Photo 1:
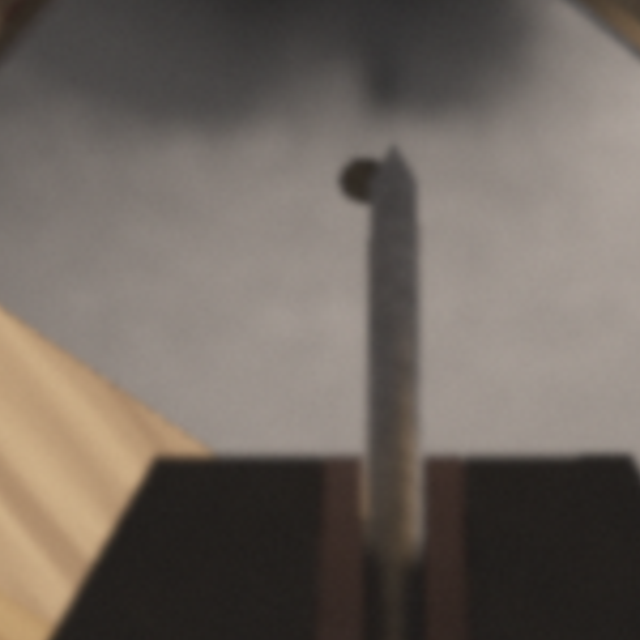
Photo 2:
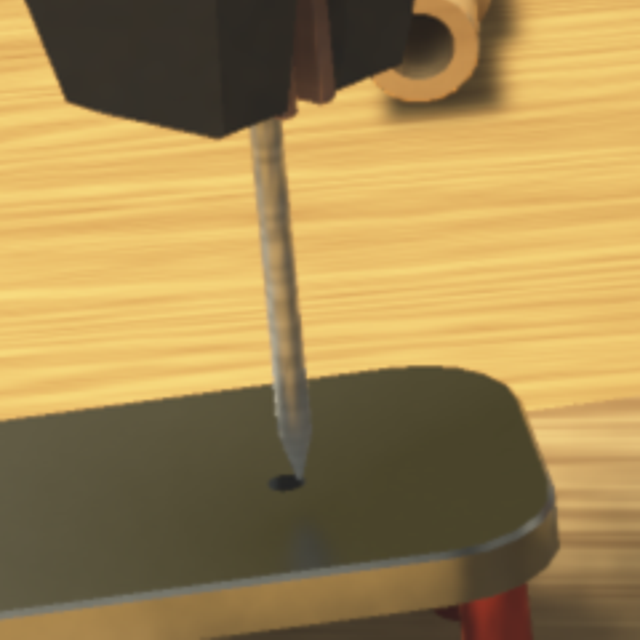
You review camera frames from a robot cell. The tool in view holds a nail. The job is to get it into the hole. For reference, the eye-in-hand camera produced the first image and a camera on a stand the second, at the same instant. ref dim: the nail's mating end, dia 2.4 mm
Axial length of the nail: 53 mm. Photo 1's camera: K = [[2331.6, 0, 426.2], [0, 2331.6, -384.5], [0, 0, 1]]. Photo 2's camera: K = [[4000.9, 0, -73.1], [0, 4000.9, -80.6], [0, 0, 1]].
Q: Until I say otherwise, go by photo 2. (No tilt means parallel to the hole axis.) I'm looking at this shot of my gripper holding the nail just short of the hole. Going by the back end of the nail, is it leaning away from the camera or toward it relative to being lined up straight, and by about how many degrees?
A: Away from the camera, 3°

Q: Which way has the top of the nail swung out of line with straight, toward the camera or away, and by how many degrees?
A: Away from the camera, 3°

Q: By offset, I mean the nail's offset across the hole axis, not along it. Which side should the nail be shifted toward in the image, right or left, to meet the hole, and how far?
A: Left, 1.0 mm

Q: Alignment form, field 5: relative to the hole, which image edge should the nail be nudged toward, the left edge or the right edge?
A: Left edge

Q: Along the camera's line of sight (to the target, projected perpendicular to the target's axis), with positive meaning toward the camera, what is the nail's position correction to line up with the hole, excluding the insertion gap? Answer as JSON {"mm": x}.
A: {"mm": -3.0}

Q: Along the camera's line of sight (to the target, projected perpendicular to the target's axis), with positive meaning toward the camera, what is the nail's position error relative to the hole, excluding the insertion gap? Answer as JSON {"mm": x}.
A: {"mm": 3.0}
